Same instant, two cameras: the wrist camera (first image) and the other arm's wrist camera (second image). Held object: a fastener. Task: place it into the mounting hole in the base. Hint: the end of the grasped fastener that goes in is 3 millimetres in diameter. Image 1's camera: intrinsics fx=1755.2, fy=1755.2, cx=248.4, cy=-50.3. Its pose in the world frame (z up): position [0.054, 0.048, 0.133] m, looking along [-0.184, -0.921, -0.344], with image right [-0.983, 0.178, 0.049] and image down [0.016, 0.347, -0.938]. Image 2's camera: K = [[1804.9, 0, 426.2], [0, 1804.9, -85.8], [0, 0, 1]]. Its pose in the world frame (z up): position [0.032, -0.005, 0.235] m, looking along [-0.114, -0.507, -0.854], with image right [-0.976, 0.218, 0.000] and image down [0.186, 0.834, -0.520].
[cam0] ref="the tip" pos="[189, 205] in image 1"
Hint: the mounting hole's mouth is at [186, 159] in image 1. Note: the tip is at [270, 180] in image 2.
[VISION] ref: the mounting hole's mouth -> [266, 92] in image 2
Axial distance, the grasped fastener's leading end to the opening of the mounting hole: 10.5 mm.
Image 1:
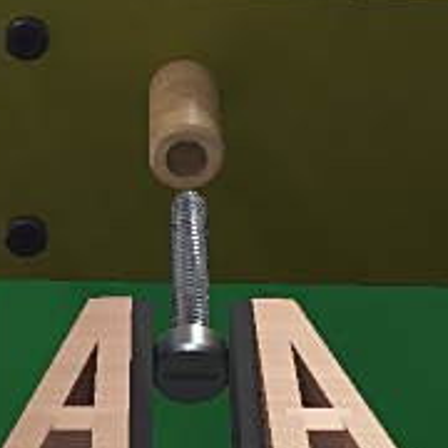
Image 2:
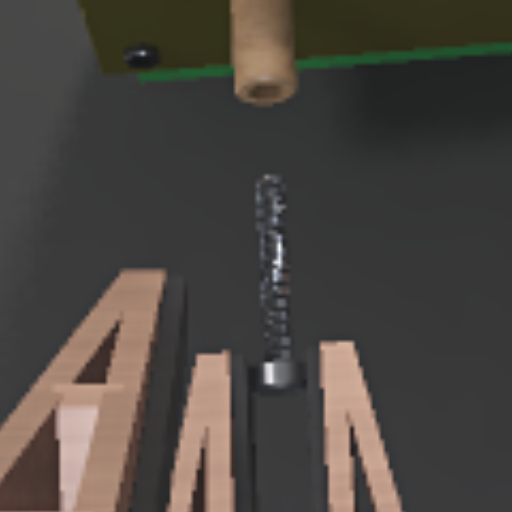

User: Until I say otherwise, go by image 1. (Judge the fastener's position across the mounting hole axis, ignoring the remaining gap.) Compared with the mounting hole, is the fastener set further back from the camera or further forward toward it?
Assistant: Further forward

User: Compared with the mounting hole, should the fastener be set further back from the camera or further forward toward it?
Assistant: Further back

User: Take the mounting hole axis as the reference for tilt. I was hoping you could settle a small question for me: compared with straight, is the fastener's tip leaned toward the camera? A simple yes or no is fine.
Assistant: Yes

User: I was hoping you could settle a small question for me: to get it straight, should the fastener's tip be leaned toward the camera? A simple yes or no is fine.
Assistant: No

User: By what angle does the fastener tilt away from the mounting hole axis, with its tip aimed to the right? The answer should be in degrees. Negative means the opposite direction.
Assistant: 0.9
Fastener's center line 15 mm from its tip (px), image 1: [190, 320]
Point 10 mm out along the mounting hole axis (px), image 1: [188, 213]
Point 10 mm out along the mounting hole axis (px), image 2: [270, 179]
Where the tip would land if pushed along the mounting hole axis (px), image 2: [265, 87]
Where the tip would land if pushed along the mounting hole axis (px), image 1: [187, 148]
